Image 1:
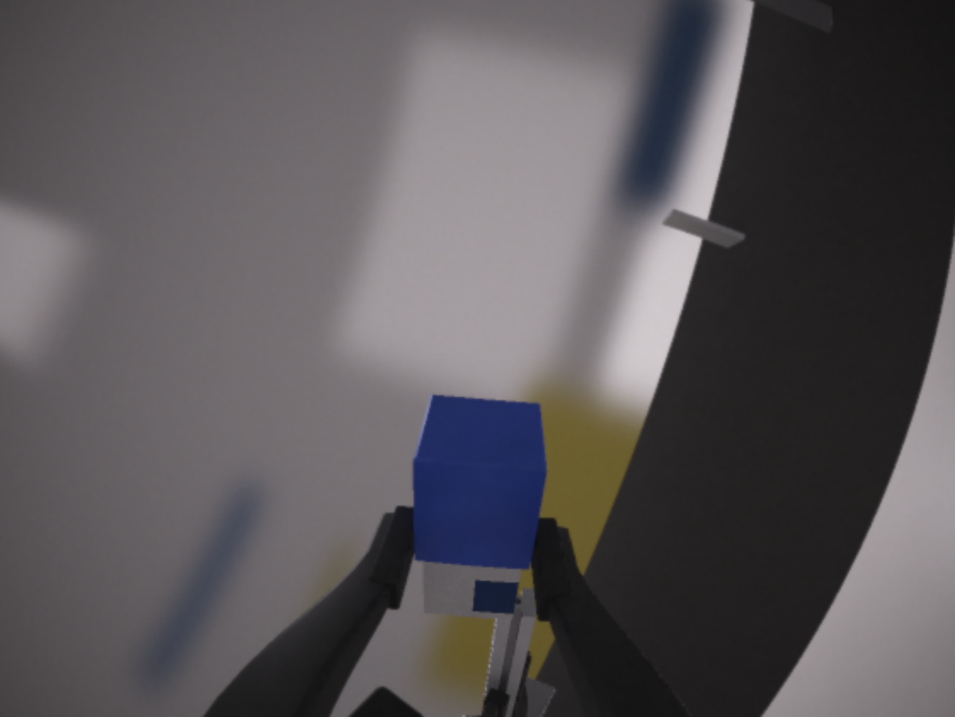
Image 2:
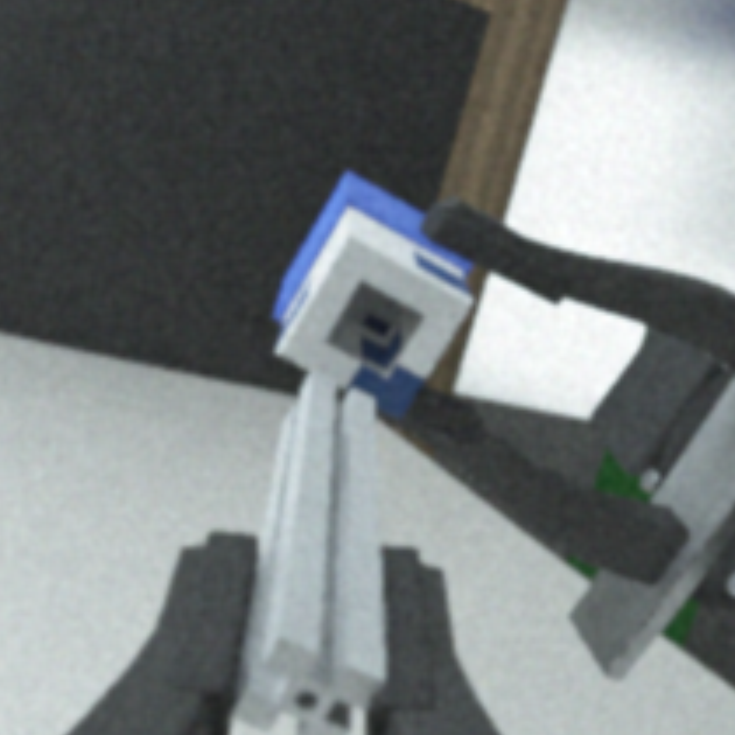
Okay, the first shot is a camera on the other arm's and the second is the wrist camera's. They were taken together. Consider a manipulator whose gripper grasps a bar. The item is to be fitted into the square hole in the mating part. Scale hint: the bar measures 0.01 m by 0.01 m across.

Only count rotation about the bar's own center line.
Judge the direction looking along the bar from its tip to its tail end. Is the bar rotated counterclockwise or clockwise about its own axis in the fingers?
Counterclockwise
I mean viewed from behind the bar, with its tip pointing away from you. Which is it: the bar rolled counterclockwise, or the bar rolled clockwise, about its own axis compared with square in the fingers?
Clockwise
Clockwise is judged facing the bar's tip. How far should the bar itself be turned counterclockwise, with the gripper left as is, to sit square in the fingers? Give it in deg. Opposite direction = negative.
-22
